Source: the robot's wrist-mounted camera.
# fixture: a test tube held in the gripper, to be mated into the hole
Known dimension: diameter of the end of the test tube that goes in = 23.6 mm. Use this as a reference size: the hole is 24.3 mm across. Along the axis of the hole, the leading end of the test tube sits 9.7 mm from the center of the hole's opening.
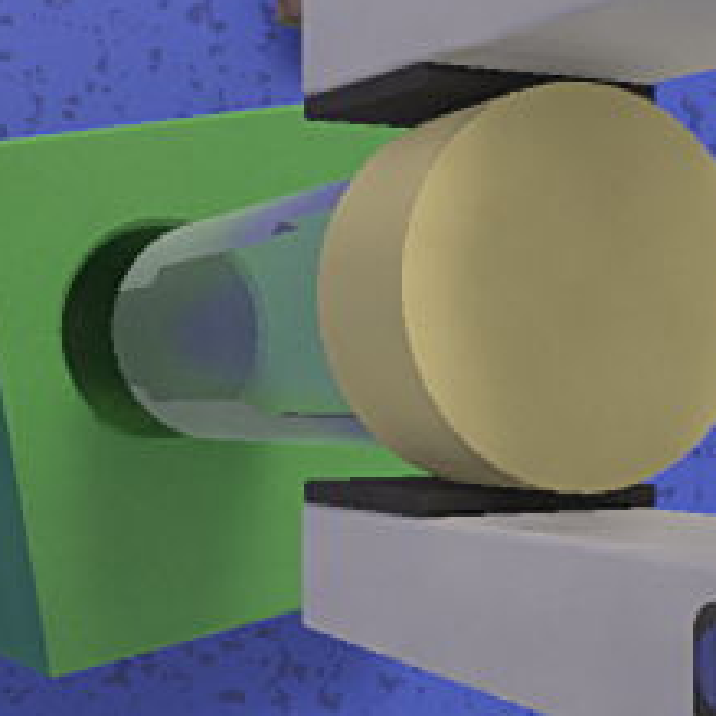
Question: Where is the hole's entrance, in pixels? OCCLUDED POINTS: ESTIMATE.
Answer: (165,332)
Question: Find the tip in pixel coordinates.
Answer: (214,330)
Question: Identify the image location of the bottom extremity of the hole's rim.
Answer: (172,438)
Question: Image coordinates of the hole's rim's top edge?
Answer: (158,225)
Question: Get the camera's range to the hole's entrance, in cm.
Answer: 19.7 cm
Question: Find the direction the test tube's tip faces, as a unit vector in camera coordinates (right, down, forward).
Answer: [-0.38, 0.01, 0.92]
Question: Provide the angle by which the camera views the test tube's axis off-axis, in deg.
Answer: 20.0°
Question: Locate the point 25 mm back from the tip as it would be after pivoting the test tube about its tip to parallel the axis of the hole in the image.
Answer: (325,324)
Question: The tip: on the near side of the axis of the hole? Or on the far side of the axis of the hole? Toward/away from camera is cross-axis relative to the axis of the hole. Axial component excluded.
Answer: far side
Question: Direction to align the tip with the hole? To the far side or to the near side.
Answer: near side
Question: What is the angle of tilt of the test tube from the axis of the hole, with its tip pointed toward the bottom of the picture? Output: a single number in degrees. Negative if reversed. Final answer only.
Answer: 1.1
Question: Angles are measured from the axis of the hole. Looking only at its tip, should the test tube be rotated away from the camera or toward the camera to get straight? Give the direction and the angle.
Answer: Toward the camera, 5.1°
